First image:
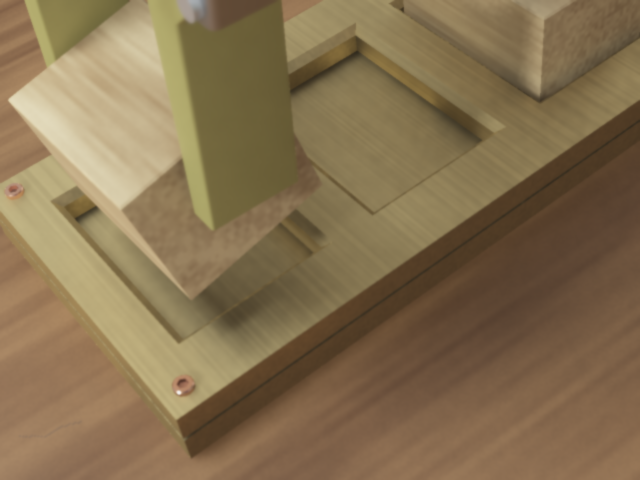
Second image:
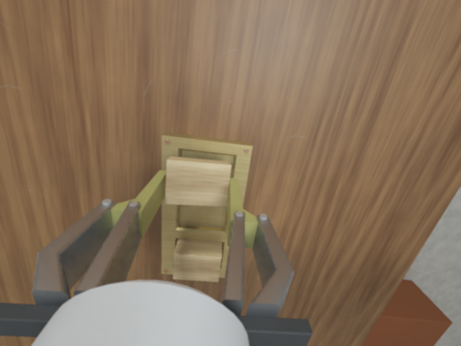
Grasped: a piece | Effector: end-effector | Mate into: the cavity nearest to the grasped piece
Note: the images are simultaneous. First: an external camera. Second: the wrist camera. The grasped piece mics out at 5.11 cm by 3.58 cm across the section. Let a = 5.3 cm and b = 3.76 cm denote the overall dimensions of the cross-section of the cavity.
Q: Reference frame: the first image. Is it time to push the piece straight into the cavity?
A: Not yet. Tilt the piece's tail end 14.3 degrees right, pivoting on its leading end. Move the piece 3.8 mm left and 5.5 mm away from the camera. Then guide it straight in.
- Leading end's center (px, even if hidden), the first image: (194, 187)
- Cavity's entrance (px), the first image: (186, 220)
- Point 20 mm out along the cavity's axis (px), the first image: (168, 159)
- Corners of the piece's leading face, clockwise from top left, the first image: (82, 188), (196, 93), (320, 186), (193, 298)
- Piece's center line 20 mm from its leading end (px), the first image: (152, 126)
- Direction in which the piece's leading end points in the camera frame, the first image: [0.35, 0.59, 0.73]
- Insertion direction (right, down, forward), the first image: [0.11, 0.65, 0.75]
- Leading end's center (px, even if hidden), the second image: (197, 177)
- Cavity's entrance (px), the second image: (206, 171)
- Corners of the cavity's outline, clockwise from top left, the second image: (180, 150), (234, 156), (230, 190), (178, 185)
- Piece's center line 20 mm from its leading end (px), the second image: (198, 181)
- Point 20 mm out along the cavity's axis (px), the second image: (204, 179)
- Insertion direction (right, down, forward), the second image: [-0.04, -0.38, 0.92]
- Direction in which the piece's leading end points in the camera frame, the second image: [-0.19, -0.19, 0.96]
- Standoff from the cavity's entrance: 14.8 mm
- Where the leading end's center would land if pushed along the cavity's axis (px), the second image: (199, 172)
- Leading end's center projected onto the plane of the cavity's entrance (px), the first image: (207, 232)
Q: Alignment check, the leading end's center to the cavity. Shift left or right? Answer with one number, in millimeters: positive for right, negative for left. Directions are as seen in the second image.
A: +6.1
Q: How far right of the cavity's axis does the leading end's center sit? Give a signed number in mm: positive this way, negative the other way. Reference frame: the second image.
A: -6.1
